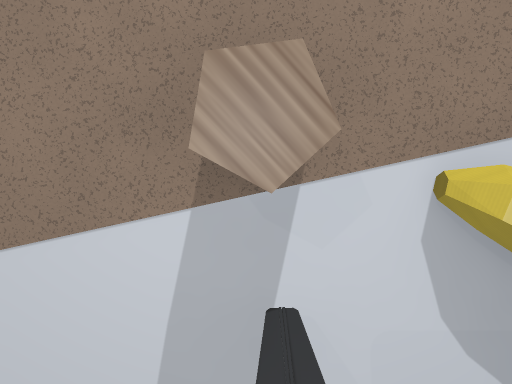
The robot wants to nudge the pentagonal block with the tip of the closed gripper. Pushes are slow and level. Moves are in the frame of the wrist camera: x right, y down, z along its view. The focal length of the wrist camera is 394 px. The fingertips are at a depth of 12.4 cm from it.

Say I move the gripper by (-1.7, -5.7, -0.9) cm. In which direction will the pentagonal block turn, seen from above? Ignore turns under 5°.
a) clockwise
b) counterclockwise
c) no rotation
a

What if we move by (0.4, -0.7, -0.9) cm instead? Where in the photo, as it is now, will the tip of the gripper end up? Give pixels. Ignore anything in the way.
(298, 299)
